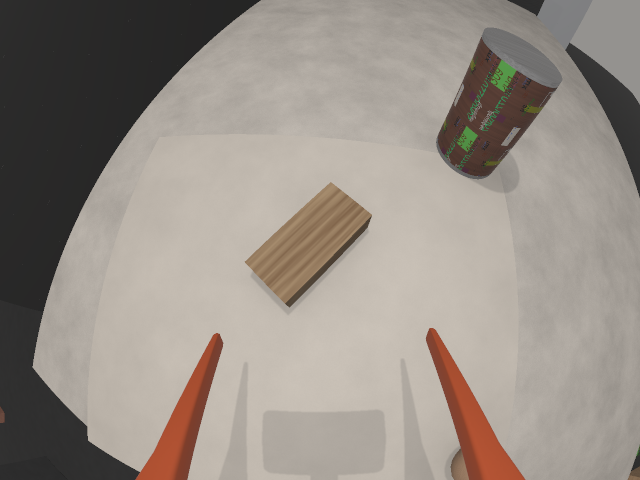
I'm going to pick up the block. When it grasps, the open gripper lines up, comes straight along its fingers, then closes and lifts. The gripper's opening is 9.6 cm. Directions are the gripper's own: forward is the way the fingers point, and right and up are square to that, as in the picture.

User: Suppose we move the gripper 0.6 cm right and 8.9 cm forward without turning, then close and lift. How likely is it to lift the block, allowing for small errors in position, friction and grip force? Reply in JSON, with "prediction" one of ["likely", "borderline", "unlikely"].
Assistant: {"prediction": "unlikely"}

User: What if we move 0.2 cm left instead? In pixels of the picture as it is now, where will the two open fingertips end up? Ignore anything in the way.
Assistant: (216, 338) and (422, 334)

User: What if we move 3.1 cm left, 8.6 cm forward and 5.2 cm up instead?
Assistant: (202, 179) and (348, 171)
